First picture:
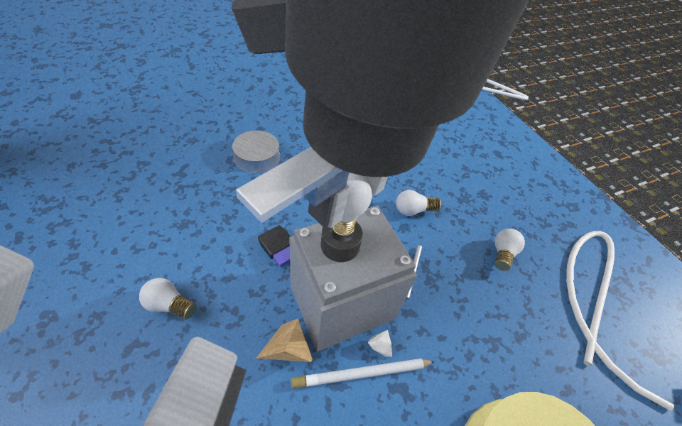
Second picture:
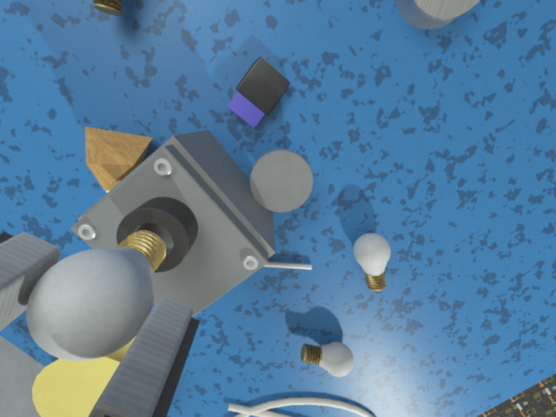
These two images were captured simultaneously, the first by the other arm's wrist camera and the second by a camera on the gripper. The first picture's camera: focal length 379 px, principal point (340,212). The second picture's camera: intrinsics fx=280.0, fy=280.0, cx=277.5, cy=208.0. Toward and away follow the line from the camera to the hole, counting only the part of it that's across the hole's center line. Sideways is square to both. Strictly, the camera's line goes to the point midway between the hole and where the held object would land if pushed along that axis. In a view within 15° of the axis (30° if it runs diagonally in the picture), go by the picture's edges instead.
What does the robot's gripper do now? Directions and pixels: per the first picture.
It's lined up and straight, so slide it straight in.
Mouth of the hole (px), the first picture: (342,231)
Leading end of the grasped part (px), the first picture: (343,227)
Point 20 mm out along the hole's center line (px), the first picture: (345,211)
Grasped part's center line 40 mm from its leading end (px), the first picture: (350,182)
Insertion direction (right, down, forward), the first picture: [-0.09, 0.62, 0.78]
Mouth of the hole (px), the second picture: (152,241)
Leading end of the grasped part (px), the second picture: (146,247)
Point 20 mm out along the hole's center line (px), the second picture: (125,270)
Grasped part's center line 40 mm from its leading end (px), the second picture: (68,331)
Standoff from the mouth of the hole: 5.0 mm
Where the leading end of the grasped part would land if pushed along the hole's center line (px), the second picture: (152,241)
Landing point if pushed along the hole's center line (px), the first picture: (342,231)
